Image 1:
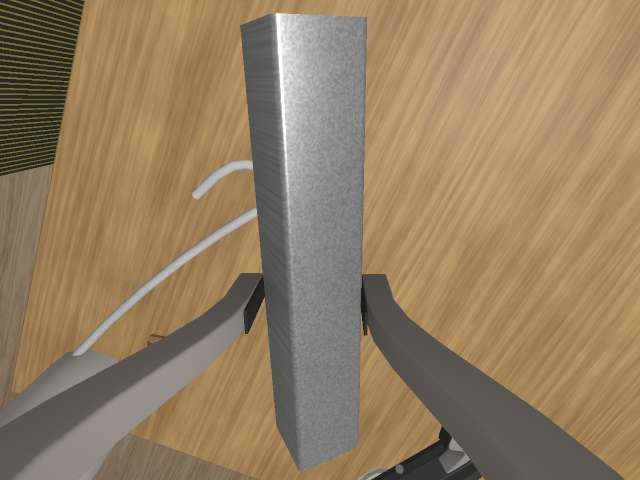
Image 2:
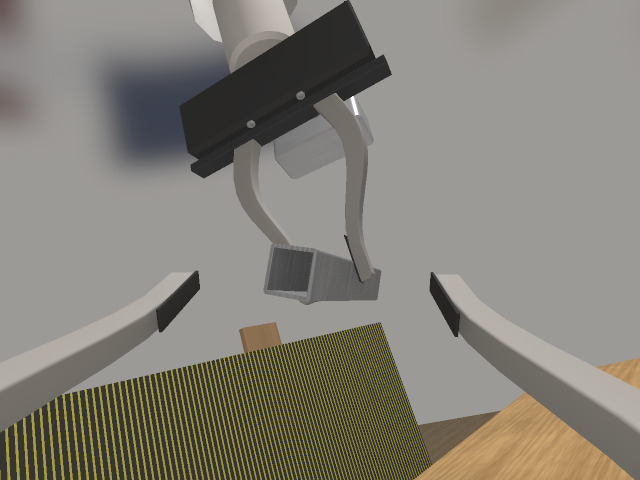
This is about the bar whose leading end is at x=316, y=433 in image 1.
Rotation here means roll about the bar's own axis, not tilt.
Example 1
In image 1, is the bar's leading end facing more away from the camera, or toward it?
away
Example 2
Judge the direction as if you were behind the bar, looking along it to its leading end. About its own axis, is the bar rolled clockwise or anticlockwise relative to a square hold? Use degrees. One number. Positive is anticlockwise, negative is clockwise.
30
